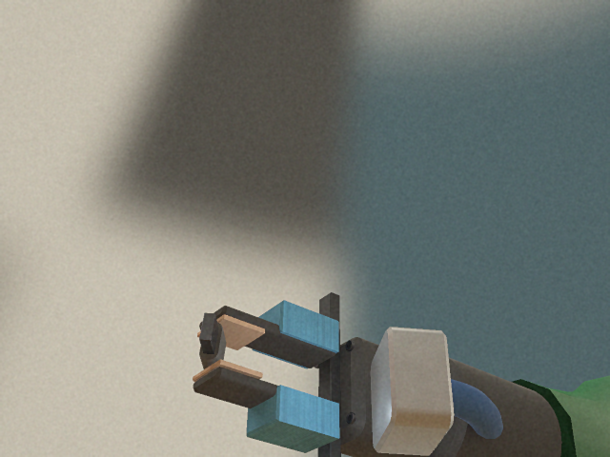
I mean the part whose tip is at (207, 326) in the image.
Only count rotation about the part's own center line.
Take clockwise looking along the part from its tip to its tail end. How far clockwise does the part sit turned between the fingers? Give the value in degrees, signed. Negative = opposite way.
4
